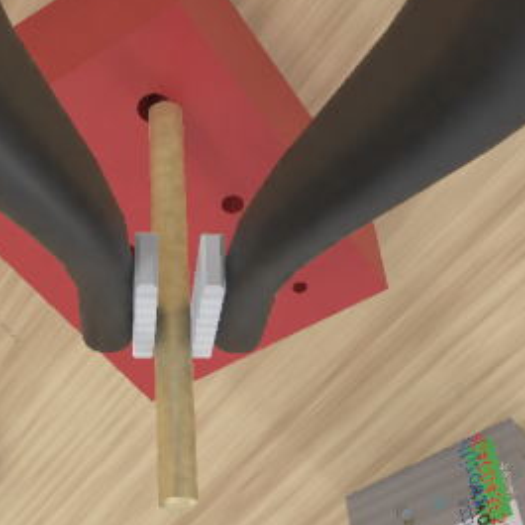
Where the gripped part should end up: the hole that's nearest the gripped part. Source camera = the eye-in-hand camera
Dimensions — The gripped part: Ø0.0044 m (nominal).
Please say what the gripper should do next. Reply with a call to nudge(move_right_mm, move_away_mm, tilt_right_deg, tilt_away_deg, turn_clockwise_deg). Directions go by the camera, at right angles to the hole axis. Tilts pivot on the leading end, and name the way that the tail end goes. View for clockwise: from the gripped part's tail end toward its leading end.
nudge(-1.4, 0.2, 0, -17, 0)
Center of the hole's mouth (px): (154, 108)
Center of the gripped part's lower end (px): (165, 109)
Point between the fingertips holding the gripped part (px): (171, 333)
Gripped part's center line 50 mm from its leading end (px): (177, 463)
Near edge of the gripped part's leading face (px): (165, 101)
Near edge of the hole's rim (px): (154, 93)
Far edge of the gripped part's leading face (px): (165, 118)
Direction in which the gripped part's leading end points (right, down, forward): [-0.04, -0.90, 0.44]
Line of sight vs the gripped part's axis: 51°
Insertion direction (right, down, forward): [-0.04, -0.73, 0.69]
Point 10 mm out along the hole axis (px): (155, 153)
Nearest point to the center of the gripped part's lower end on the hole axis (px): (154, 111)
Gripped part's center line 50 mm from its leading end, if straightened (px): (174, 388)
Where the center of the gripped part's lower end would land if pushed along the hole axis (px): (165, 106)
